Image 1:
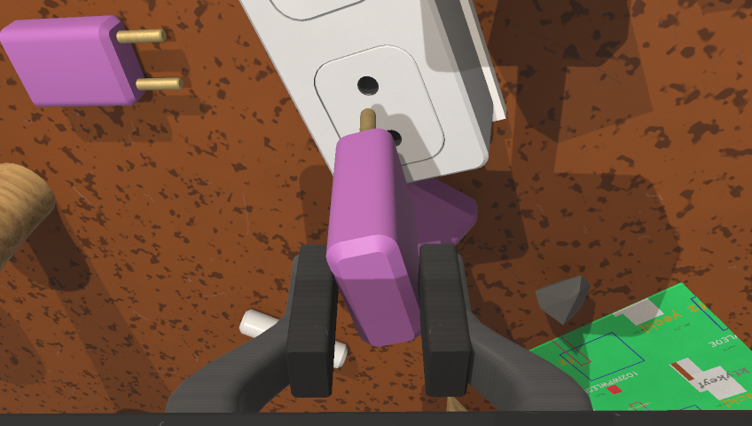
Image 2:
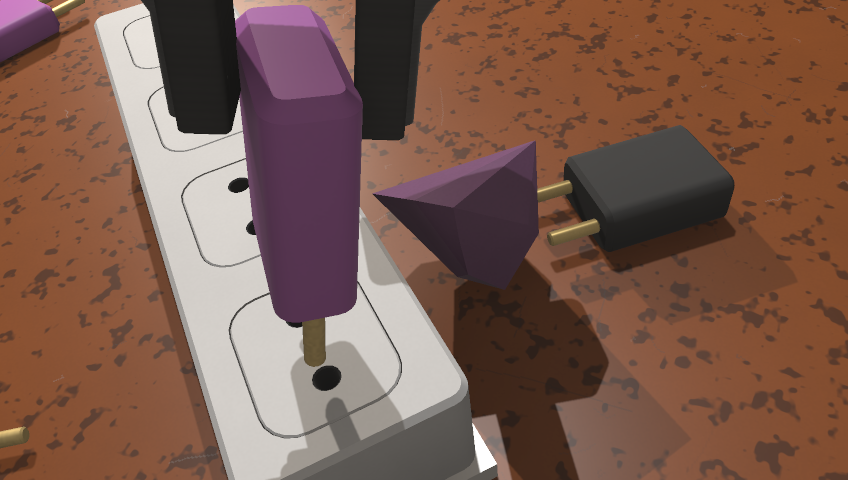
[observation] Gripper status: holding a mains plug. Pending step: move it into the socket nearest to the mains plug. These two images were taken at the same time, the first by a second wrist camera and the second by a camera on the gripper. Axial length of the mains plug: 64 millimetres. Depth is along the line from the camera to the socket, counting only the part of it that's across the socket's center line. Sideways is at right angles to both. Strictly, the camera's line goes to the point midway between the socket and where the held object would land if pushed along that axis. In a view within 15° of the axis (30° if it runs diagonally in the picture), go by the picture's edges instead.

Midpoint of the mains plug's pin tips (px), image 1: (376, 142)
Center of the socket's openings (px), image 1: (380, 113)
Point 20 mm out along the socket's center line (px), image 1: (366, 150)
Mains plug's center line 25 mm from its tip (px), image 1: (377, 193)
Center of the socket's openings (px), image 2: (312, 346)
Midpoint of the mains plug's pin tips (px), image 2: (305, 323)
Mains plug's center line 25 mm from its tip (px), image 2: (301, 237)
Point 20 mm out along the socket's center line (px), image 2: (290, 290)
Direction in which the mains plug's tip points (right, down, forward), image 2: [-0.09, 0.72, 0.69]
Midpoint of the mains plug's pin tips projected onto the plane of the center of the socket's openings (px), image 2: (317, 355)
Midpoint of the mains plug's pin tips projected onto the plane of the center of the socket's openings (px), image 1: (384, 120)
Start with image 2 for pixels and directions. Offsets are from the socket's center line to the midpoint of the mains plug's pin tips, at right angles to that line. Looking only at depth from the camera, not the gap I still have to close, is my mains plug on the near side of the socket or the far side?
It's on the near side.
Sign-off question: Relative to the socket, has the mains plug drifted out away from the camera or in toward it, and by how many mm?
In toward the camera, 2.9 mm
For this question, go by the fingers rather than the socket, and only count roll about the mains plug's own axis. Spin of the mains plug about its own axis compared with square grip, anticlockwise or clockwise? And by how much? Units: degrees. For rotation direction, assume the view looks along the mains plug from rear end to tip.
15° anticlockwise
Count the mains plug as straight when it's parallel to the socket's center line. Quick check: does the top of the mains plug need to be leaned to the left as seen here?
Yes.
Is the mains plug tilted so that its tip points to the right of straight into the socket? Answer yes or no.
no
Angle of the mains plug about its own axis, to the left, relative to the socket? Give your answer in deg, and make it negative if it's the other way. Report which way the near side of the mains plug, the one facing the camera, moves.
7
